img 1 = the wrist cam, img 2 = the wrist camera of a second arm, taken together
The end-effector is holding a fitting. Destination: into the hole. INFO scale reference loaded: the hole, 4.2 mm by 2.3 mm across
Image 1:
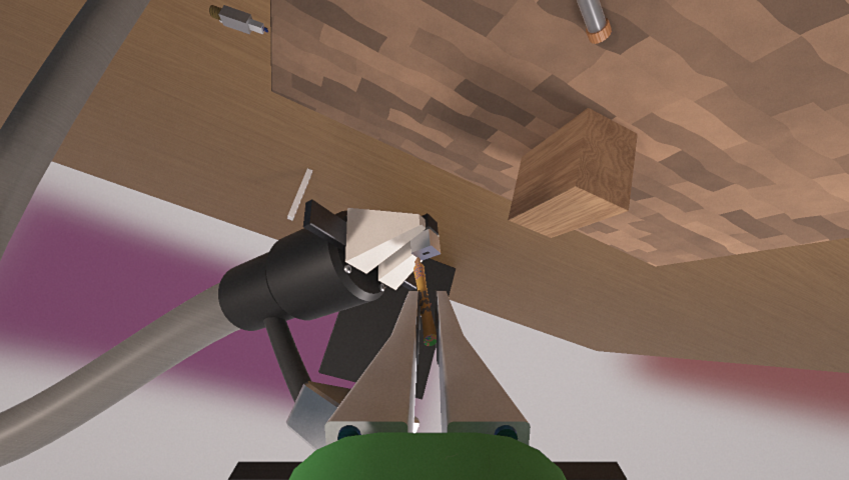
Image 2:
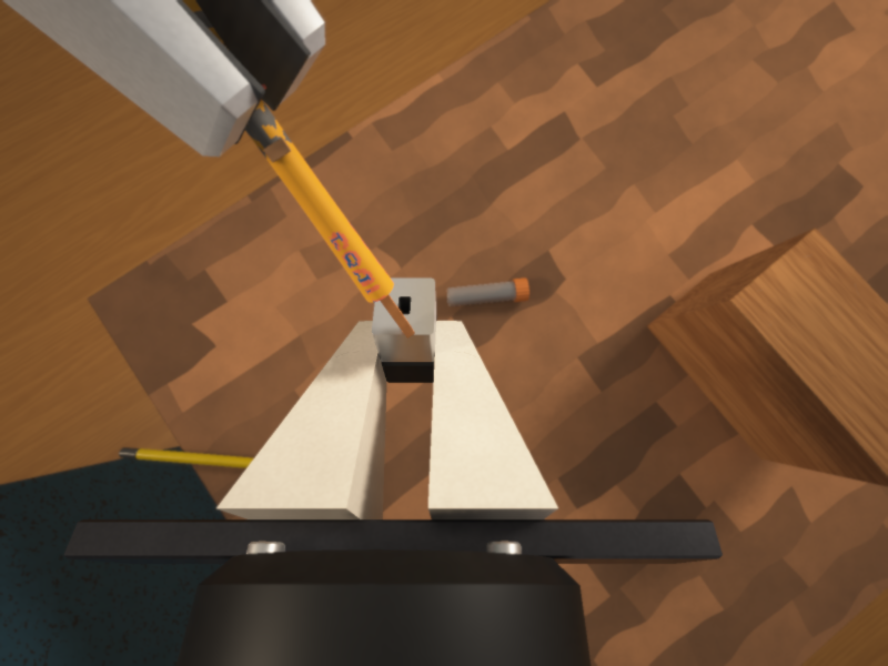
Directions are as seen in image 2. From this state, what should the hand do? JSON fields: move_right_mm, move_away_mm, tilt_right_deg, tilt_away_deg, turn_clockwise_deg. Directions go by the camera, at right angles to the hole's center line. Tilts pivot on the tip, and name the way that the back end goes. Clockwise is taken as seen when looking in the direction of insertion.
{"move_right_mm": -0.1, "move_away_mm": 7.2, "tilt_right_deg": 22, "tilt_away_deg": -24, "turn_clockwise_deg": 27}
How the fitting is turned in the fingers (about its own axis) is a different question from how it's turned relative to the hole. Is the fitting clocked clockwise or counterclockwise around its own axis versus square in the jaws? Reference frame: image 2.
clockwise
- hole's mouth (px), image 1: [426, 253]
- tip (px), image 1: [417, 259]
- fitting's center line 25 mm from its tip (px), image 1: [421, 281]
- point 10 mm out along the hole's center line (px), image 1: [427, 268]
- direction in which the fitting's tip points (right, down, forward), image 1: [-0.11, -0.43, 0.89]
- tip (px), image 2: [409, 331]
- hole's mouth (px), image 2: [404, 305]
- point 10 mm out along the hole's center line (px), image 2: [399, 273]
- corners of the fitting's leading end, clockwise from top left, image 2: [402, 330], [410, 325], [415, 333], [407, 338]
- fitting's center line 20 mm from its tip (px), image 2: [348, 247]
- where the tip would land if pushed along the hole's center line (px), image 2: [409, 334]
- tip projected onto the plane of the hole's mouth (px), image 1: [417, 257]
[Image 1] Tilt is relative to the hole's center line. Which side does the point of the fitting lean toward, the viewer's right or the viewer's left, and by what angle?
The viewer's left, 3°
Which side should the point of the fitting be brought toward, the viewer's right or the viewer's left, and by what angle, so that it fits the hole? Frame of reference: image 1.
The viewer's right, 3°
